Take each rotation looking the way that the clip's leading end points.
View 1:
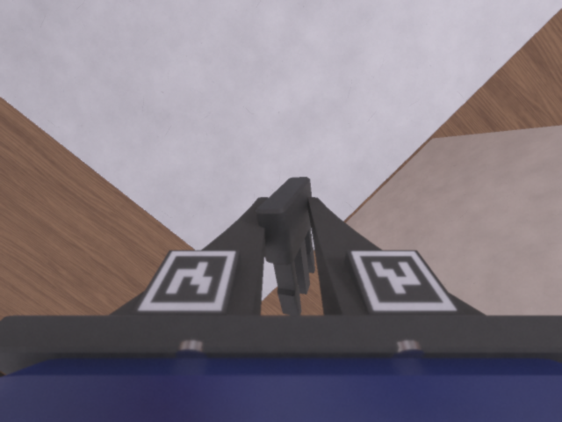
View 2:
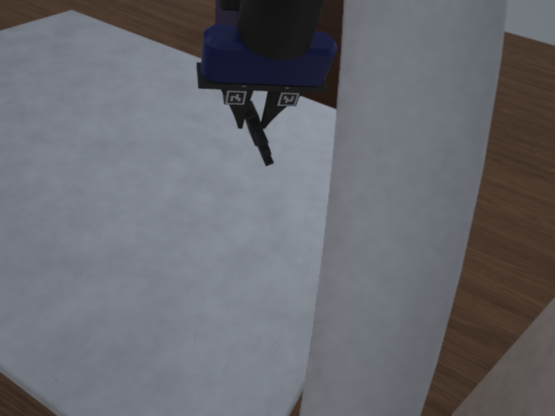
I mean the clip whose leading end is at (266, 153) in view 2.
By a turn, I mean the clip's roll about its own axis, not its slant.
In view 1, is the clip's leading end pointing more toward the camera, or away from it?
away
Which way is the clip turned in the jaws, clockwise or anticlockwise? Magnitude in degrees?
clockwise, 20.5°
